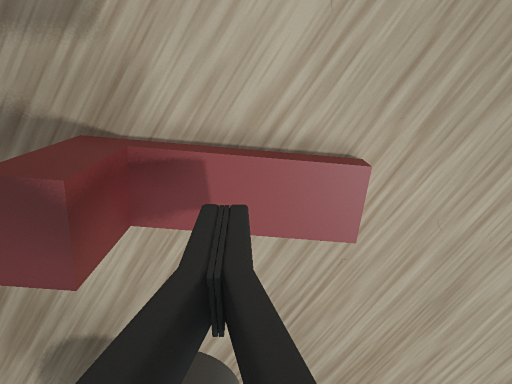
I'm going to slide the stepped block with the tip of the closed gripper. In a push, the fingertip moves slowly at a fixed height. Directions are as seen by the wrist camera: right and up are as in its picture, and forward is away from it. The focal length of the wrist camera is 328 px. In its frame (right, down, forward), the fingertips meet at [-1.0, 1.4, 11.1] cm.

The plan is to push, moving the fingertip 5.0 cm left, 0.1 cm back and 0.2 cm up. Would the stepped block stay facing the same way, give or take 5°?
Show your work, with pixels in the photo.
The push goes from [226, 232] to [76, 227].
In the photo, it goes mostly left.
The center of mass is at [165, 195]. Projected to the push's height, it's at [142, 225].
The push's line passes through the center of mass.
Pushing left, through the center of mass, slides it with almost no turn.
Answer: Yes

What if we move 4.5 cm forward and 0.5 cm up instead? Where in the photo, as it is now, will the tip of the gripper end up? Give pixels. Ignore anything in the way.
[234, 210]

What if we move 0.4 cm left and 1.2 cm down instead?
[212, 268]
